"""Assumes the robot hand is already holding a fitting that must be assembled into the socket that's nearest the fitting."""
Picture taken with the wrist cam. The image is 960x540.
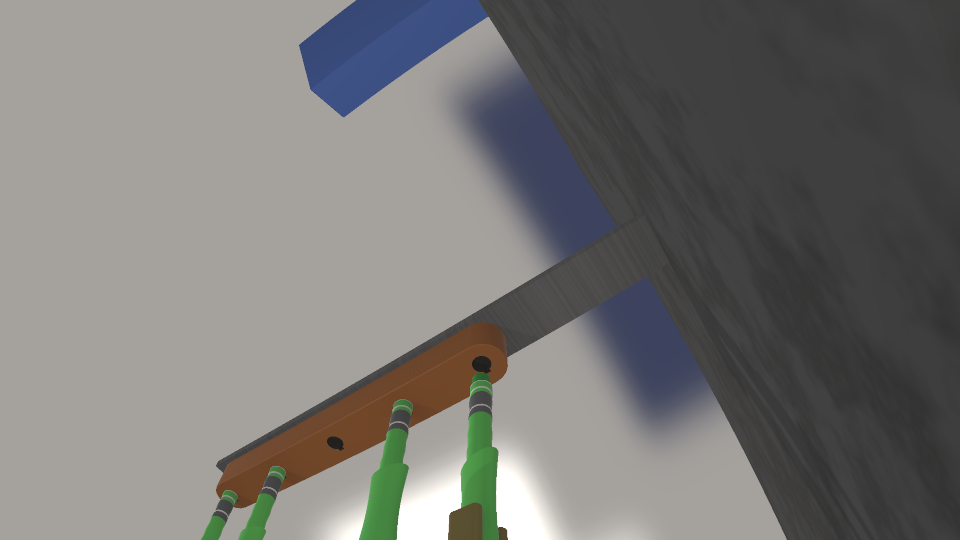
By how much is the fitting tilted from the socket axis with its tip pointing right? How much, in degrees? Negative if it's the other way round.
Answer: 0.6
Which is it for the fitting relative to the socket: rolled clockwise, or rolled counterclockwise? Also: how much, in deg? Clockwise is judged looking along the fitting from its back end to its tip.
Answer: 20.3° counterclockwise
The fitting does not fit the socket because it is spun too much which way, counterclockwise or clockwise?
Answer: counterclockwise
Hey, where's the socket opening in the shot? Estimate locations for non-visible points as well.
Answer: (481, 364)
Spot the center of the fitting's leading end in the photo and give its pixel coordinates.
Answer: (481, 379)
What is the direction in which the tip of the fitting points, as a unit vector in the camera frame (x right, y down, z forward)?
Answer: [0.02, -0.39, 0.92]
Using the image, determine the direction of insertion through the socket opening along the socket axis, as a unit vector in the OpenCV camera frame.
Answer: [0.01, -0.40, 0.92]
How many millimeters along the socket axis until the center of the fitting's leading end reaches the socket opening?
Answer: 10.6 mm
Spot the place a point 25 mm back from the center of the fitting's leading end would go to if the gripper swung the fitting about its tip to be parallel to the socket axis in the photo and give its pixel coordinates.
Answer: (481, 420)
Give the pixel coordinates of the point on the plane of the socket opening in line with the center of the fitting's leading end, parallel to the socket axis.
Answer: (481, 364)
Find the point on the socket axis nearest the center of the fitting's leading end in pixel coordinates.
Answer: (481, 379)
